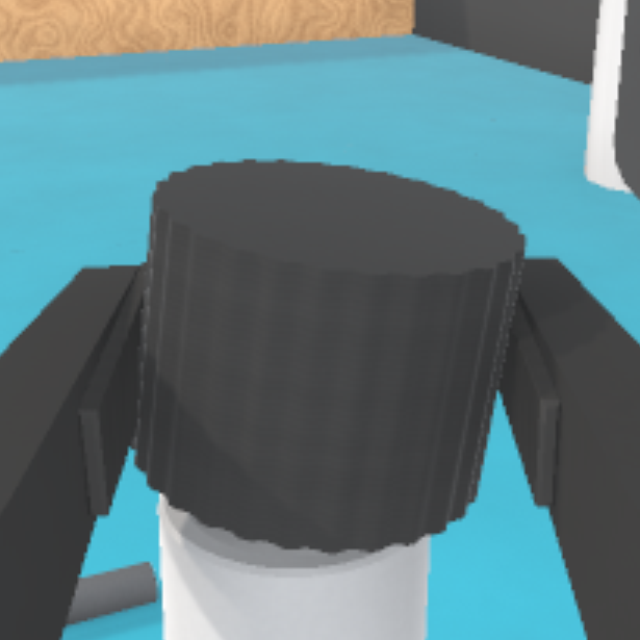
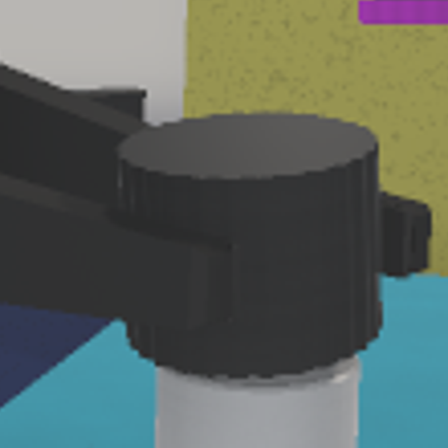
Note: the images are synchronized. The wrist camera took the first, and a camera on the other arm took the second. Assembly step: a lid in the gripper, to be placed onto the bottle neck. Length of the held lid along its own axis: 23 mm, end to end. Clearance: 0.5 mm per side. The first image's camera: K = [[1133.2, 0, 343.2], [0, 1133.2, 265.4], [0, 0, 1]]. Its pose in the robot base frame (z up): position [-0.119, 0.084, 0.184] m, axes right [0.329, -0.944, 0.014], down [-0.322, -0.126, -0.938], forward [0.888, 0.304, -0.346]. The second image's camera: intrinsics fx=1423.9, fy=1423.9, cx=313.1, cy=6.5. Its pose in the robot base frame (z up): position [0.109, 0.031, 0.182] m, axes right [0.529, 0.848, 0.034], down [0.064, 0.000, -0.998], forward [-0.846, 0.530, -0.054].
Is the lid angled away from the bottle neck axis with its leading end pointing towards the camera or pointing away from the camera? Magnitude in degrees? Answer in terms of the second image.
away, 6°

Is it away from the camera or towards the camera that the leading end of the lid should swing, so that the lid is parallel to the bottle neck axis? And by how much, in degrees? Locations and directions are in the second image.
towards, 6°

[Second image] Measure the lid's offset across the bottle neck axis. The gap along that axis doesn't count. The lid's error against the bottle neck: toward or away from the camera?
Toward
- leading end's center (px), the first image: (307, 453)
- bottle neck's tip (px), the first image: (295, 490)
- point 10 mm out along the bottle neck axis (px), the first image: (295, 390)
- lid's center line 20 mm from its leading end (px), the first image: (336, 240)
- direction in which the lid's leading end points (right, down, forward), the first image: [-0.13, 0.94, 0.32]
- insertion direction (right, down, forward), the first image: [-0.01, 0.94, 0.35]
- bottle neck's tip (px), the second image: (259, 355)
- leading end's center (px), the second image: (254, 326)
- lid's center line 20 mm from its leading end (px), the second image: (249, 164)
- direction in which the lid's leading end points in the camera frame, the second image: [0.02, 0.99, 0.16]
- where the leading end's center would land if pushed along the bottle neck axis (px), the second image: (253, 357)
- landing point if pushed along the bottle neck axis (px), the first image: (307, 491)
